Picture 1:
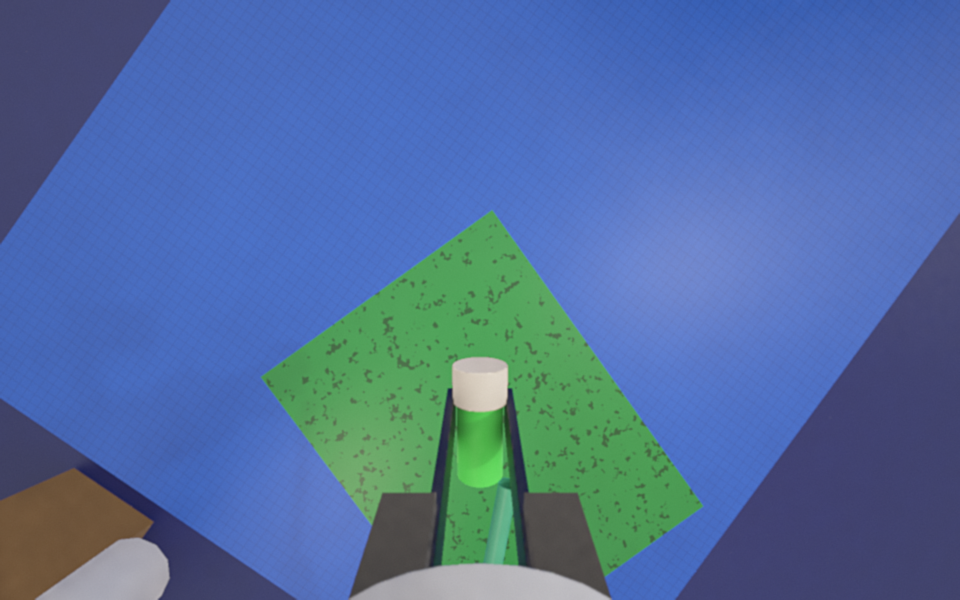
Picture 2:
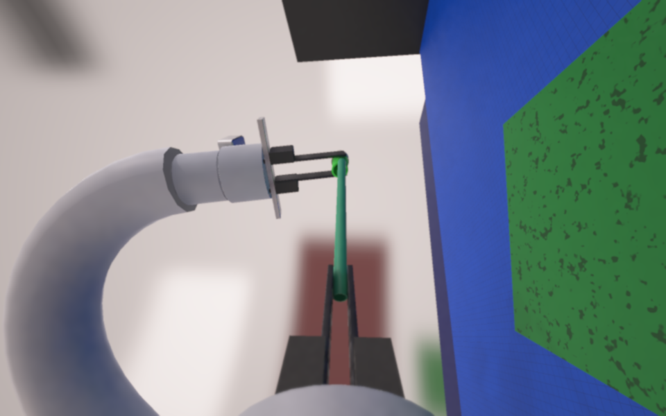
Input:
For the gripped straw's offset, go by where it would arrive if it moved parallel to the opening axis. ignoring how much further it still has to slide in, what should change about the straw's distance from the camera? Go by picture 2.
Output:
make it farther
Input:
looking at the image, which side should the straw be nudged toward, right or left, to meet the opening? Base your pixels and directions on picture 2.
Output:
left
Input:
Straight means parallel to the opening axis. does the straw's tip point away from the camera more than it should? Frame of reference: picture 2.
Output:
no
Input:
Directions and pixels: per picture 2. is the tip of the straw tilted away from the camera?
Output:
no
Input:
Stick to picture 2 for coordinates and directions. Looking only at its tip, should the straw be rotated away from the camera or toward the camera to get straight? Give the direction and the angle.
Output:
Away from the camera, 10°
